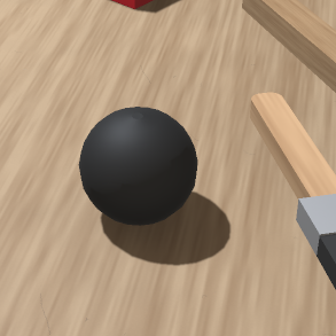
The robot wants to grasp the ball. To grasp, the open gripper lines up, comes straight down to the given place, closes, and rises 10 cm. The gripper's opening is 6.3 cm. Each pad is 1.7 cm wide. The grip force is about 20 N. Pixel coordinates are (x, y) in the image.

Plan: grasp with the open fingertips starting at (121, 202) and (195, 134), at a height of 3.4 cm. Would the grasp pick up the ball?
Yes
